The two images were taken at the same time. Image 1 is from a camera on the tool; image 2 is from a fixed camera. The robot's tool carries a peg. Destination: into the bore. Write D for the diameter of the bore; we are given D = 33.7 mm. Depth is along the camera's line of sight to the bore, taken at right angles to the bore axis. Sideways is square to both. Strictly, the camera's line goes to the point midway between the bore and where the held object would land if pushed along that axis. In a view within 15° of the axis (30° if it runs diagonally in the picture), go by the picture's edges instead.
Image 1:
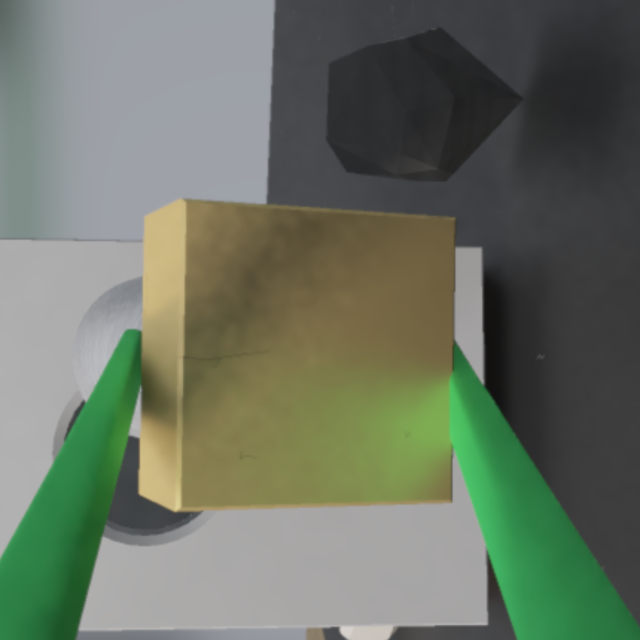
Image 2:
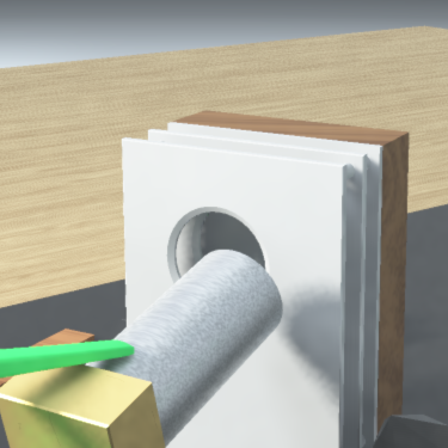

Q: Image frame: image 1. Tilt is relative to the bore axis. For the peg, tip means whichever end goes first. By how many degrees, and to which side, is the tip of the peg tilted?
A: 15° to the left
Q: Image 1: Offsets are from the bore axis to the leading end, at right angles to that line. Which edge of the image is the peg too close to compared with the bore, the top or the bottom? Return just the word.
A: top
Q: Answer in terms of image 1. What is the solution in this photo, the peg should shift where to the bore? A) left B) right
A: A
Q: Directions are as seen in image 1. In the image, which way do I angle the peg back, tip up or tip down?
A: Tip down
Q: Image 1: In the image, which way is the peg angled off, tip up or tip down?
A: Tip up
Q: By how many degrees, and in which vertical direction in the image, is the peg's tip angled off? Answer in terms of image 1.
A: 4° up
